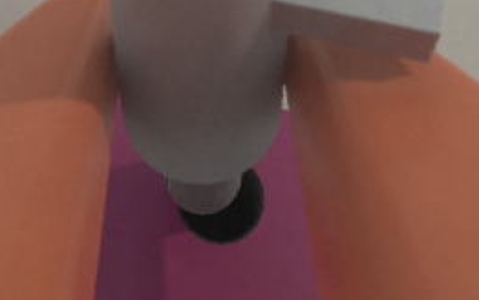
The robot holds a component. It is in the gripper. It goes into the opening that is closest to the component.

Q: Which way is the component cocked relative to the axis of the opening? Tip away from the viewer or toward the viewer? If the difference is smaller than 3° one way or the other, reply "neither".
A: neither
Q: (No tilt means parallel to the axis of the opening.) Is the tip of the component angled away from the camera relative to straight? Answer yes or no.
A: yes
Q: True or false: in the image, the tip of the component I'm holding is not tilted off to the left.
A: True
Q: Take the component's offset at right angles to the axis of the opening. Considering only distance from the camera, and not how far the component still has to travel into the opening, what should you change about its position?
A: Move it closer to the camera
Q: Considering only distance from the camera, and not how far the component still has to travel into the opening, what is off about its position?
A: It is too far from the camera
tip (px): (203,175)
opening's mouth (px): (220,197)
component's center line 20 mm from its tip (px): (201,86)
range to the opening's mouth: 10.1 cm
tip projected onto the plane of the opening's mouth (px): (202,186)
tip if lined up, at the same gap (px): (222,186)
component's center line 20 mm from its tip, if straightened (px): (214,79)
